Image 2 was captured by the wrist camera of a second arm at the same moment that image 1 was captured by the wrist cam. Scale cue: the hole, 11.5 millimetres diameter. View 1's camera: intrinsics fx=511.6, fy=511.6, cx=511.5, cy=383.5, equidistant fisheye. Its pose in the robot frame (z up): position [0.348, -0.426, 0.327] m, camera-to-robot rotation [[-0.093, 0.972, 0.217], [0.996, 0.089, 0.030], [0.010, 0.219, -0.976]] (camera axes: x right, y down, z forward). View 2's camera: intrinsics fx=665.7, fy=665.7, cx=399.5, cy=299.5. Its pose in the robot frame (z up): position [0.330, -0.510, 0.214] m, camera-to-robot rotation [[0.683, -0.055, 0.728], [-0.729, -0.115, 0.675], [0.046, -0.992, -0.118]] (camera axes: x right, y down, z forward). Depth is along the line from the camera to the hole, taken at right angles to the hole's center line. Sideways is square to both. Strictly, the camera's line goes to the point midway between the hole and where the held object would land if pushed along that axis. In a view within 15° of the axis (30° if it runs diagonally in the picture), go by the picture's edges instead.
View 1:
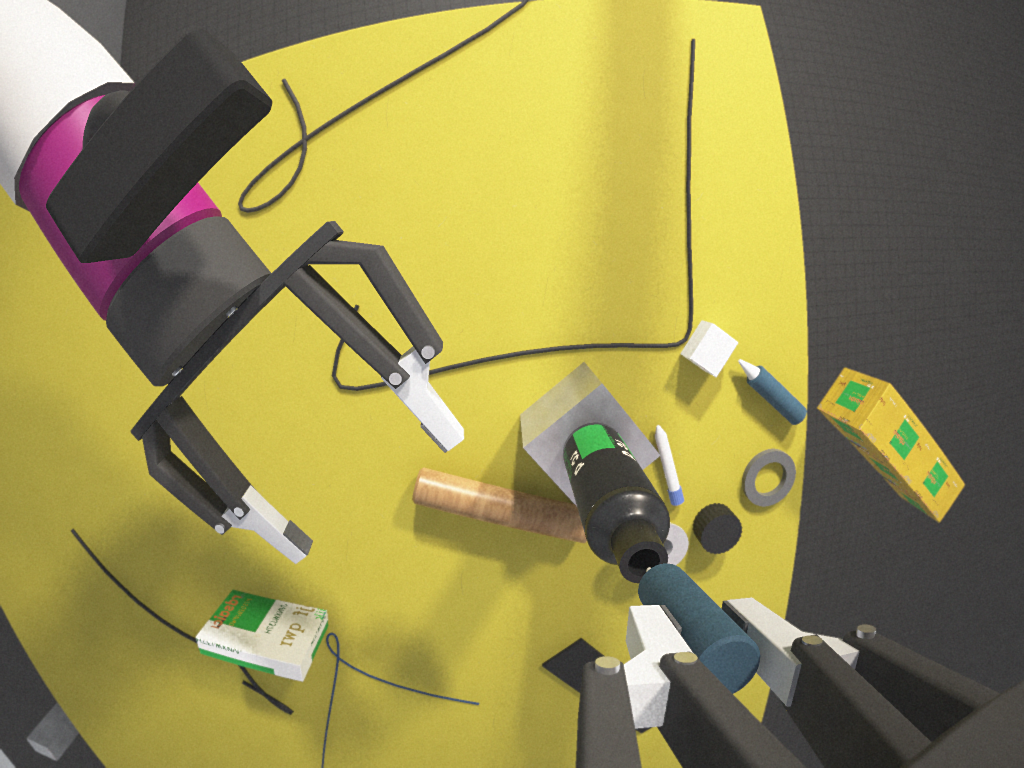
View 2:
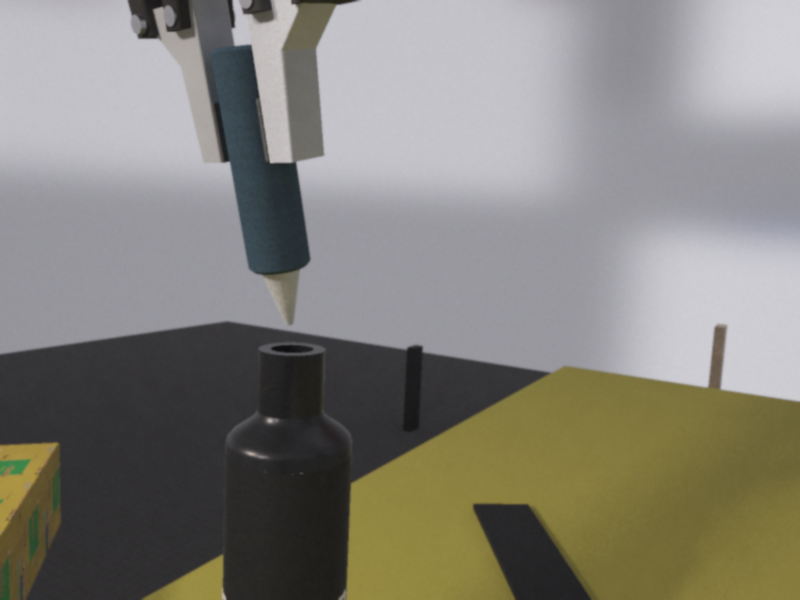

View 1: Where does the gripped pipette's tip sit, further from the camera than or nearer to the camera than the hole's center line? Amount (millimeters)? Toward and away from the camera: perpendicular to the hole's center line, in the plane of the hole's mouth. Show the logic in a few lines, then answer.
View 1: leading end at (649, 570), hole at (644, 562)
View 2: leading end at (289, 324), hole at (292, 348)
Let g be the gap along the axis, d the offset away from view 1's camera, and s the offset to the right in view 1
s ≈ 0.5 mm
In view 1 it looks 3.2 mm out along the axis: 0.59 g + 0.81 d = 3.2
In view 2 it looks 6.6 mm out along the axis: 0.98 g + 0.18 d + 0.07 s = 6.6
Solving: g = 6.9 mm, d = -1.1 mm
Answer: Nearer, 1.1 mm

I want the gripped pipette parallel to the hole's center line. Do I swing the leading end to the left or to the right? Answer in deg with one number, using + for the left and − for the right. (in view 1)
-6

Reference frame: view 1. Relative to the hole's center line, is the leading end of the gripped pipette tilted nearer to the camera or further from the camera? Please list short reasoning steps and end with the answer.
If it were straight, the gripped pipette would be seen about 37° from end-on
It's seen about 25° from end-on
Its rear end leans 37 - 25 = 12° nearer to the camera, so its leading end points further from the camera
Answer: Further
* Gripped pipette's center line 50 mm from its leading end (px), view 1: (699, 633)
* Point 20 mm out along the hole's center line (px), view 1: (658, 595)
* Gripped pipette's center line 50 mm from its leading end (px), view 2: (258, 132)
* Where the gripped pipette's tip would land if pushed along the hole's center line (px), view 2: (288, 349)
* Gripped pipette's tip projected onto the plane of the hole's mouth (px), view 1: (644, 559)

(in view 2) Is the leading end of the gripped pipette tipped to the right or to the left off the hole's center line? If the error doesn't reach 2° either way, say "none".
Right
